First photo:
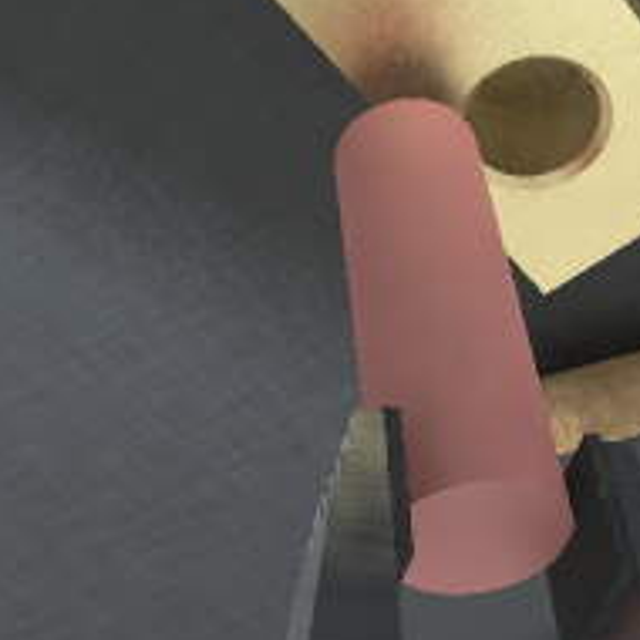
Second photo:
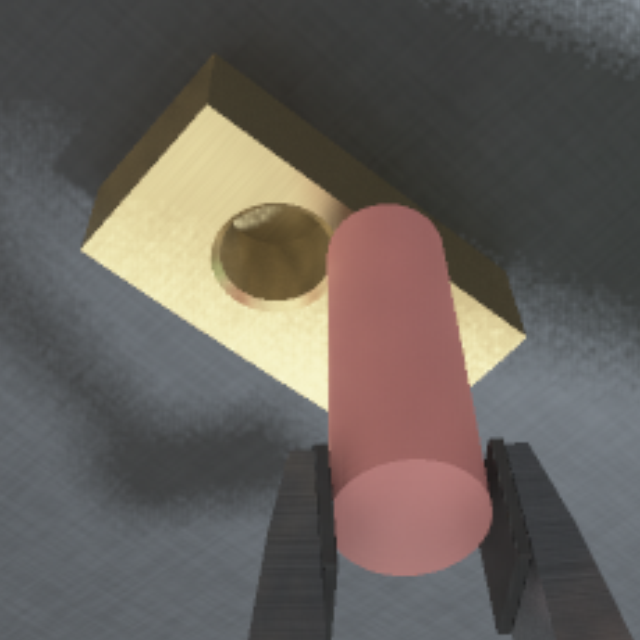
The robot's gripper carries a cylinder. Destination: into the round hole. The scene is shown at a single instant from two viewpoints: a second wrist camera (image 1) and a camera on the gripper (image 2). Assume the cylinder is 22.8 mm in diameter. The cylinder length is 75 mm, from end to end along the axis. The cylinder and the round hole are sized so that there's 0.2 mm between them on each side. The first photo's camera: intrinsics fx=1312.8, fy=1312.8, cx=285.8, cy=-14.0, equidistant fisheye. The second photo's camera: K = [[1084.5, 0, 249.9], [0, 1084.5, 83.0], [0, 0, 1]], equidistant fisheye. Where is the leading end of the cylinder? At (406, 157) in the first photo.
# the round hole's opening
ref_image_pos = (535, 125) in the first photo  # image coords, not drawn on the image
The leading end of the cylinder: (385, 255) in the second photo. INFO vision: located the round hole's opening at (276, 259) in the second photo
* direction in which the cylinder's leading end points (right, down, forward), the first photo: [-0.04, -0.50, 0.87]
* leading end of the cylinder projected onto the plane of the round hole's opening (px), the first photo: (401, 132)
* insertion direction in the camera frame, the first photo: [-0.02, -0.45, 0.89]
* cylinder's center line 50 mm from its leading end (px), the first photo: (450, 389)
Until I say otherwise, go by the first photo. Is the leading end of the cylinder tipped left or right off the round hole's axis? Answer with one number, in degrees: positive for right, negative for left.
-1
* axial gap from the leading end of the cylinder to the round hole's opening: 7.3 mm
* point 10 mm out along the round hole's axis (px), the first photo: (546, 159)
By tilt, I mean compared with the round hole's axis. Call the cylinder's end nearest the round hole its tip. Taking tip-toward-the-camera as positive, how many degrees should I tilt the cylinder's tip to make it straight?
-3 degrees
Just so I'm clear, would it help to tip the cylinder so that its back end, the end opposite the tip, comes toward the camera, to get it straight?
Yes
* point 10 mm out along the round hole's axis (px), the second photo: (276, 286)
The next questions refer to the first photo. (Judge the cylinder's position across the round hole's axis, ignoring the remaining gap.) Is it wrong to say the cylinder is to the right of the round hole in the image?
Yes
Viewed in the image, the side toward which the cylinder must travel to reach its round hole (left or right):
Right
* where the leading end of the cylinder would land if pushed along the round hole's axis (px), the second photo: (382, 236)
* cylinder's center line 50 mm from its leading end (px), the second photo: (400, 413)
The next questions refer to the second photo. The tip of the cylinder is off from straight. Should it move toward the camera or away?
toward
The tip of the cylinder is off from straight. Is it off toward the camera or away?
away
